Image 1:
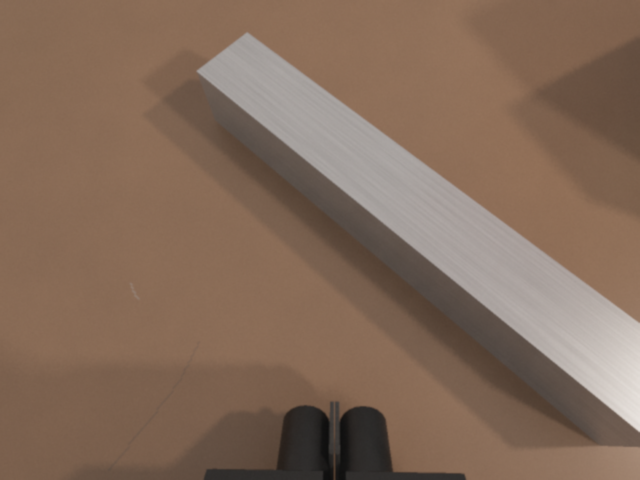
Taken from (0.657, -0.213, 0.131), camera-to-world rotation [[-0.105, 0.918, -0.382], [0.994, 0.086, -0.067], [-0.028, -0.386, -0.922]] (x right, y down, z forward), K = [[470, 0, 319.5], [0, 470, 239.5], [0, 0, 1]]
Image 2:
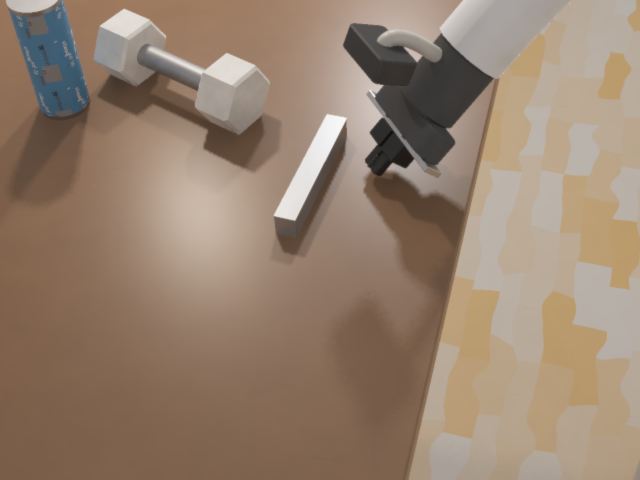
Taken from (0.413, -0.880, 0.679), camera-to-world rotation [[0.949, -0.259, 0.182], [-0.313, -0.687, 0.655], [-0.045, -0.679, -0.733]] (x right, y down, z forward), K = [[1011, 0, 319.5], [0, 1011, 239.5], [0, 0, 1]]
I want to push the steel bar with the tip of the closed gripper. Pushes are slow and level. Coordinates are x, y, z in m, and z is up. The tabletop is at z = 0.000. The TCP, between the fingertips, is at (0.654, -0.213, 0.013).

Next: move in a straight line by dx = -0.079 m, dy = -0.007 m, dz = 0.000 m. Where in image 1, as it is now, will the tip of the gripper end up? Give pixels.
(336, 140)

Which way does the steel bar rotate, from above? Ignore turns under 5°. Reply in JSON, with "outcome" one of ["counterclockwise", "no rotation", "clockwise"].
{"outcome": "clockwise"}

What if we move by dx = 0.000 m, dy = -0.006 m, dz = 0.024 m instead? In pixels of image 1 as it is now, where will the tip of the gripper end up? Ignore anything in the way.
(304, 418)
